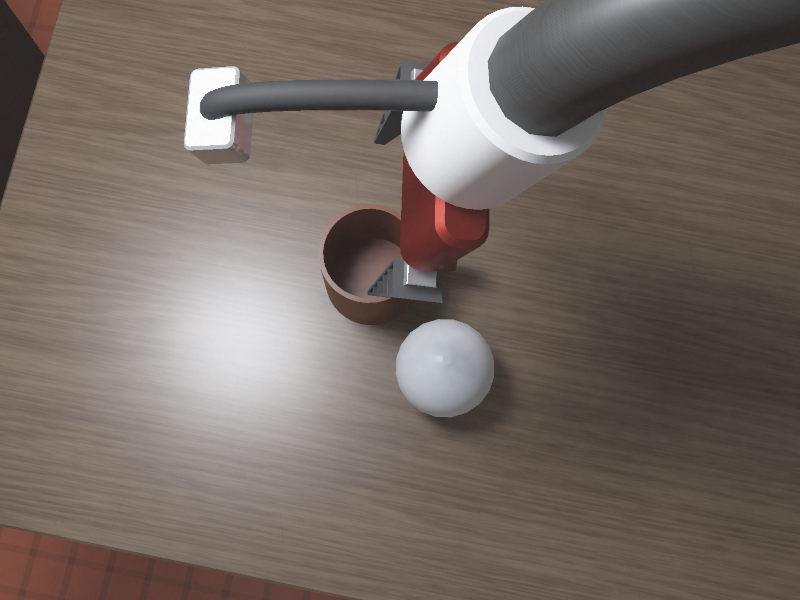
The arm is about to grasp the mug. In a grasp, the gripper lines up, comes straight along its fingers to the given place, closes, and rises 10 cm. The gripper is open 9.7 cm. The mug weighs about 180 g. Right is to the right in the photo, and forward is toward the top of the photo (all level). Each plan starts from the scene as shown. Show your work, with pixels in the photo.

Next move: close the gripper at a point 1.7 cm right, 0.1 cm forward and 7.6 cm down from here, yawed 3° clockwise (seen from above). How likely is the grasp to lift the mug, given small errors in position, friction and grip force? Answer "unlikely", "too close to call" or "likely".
Open fingertips: (396, 315) and (408, 182)
Their height above the table: 8.8 cm
Way in: clear.
Between the pads: nothing. They close 0.8 cm short of it.
Answer: unlikely

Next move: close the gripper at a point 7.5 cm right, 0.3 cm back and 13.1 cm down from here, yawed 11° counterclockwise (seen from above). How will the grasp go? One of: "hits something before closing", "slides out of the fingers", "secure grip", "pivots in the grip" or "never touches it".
Open fingertips: (468, 212) and (491, 335)
Their height above the table: 3.3 cm
Way in: clear.
Between the pads: nothing. They close 1.3 cm to the side of it.
Answer: never touches it

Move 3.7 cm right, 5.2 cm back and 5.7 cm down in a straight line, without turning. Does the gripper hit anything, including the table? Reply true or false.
Path of the gripper's tip: (376, 216) to (431, 315)
Height above the table: 16.4 cm to 10.7 cm
Nothing is in the way.
Answer: false
